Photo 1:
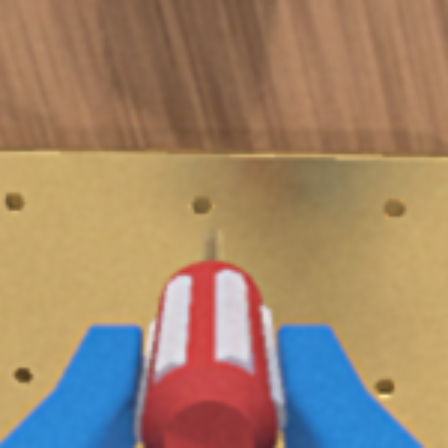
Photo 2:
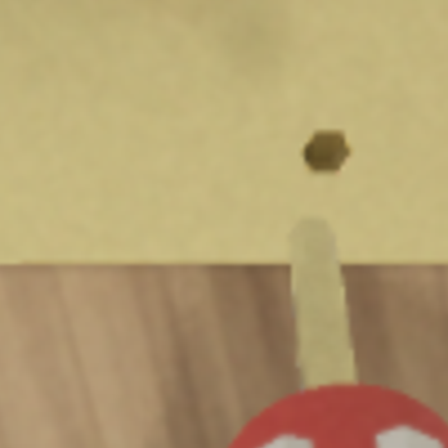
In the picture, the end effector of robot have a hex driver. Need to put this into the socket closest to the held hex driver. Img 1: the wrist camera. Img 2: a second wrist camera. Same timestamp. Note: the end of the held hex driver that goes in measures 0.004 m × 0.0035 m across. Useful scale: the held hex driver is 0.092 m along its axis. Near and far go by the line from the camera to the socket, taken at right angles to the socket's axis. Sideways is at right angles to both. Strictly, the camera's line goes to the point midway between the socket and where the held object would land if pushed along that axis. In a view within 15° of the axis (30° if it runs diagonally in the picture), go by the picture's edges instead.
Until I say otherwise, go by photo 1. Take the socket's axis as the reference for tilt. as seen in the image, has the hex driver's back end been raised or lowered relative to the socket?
it's been lowered.
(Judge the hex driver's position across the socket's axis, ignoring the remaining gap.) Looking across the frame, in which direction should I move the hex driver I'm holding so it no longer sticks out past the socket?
To the left.
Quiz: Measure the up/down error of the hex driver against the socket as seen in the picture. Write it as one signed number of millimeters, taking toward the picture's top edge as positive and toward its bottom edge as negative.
-1.8 mm
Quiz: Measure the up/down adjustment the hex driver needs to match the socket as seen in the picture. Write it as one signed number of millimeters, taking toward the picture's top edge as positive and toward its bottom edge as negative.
+1.8 mm
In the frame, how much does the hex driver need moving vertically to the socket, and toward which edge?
1.8 mm, toward the top edge
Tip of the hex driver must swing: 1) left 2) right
2
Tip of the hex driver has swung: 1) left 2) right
1
